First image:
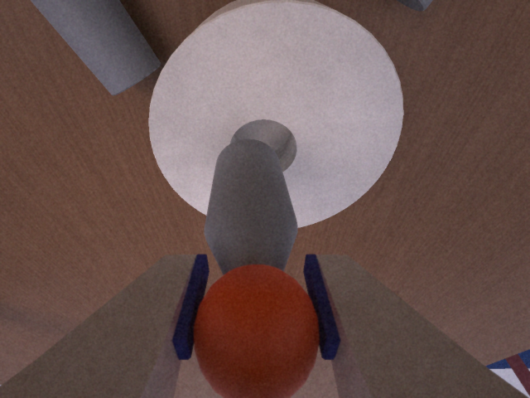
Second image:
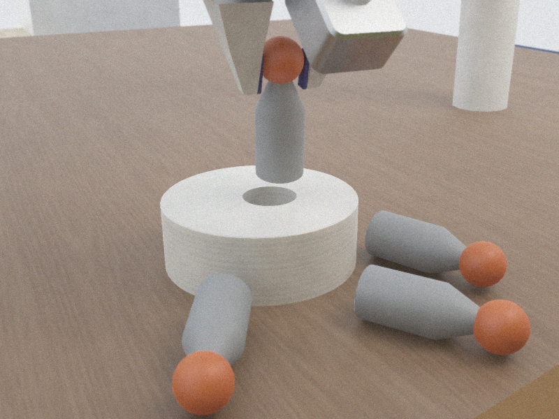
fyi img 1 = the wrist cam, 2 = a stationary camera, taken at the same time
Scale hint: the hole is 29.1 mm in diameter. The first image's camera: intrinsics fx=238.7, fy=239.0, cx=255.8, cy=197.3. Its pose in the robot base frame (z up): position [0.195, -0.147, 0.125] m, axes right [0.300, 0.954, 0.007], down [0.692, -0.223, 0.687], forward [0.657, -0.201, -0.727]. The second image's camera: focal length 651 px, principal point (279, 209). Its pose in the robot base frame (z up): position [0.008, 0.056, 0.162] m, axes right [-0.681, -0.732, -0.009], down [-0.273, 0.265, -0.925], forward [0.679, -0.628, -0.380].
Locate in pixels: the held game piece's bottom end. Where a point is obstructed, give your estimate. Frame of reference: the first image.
(248, 169)
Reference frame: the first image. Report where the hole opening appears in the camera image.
(262, 151)
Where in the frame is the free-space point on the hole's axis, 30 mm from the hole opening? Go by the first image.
(265, 200)
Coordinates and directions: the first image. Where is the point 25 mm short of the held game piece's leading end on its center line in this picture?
(250, 208)
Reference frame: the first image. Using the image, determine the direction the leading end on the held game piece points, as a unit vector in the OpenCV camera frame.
[-0.05, -0.58, 0.81]
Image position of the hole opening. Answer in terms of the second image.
(269, 195)
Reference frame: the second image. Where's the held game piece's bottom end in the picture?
(279, 172)
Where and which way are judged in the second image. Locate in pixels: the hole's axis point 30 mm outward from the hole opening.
(268, 141)
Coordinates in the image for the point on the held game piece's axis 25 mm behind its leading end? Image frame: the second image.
(279, 129)
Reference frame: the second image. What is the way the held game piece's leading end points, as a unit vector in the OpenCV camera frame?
[-0.01, 0.86, 0.51]
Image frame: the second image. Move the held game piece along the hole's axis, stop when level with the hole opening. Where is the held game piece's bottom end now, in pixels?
(279, 193)
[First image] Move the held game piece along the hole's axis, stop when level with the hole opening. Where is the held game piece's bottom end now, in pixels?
(248, 152)
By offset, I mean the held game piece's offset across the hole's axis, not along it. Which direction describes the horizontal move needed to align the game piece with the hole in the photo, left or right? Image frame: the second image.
Left
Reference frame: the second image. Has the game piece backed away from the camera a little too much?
Yes
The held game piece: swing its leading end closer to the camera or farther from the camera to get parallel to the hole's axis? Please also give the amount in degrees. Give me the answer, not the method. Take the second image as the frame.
8° closer
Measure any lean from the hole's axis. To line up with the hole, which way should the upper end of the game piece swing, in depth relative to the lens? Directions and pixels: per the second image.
Away from the lens
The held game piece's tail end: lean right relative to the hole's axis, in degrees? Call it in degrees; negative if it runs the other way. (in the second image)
1
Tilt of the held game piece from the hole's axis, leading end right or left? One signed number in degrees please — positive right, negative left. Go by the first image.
-3
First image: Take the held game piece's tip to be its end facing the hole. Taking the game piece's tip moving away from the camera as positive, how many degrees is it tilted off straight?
8°
